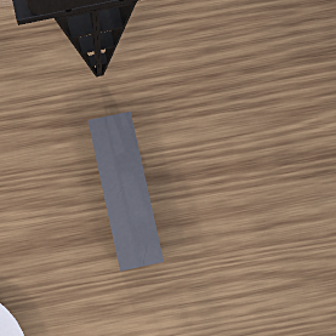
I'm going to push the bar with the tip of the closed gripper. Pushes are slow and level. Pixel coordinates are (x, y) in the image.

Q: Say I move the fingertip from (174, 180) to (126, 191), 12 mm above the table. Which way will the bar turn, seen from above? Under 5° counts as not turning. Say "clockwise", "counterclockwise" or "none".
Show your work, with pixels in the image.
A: In the image, it goes mostly left.
The center of mass is at (125, 191).
The push's line passes through the center of mass.
Pushing left, through the center of mass, slides it with almost no turn.
Answer: none
